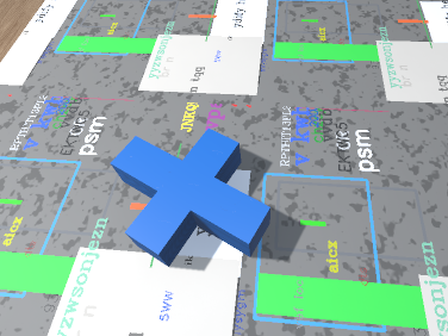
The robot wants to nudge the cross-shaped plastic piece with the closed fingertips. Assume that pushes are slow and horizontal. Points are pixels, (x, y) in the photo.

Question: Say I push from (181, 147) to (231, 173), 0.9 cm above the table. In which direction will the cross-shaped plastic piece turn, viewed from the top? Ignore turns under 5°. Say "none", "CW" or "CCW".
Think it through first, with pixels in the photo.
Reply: In the photo, it goes mostly right.
The center of mass is at (189, 193).
The push's line passes above the center of mass.
Pushing right, above the center of mass, turns it clockwise.
Answer: CW
